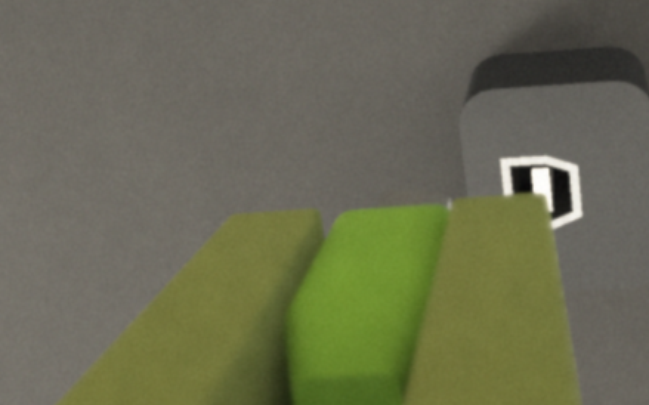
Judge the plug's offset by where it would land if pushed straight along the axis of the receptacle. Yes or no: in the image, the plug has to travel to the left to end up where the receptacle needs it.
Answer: No

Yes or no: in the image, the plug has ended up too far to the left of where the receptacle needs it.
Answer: Yes

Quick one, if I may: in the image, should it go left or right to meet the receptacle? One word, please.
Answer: right

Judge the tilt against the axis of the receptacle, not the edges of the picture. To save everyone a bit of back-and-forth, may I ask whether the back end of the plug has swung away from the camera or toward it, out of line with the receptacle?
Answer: Toward

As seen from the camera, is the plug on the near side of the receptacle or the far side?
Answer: near

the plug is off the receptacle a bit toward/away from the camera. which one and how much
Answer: toward, 7.3 mm
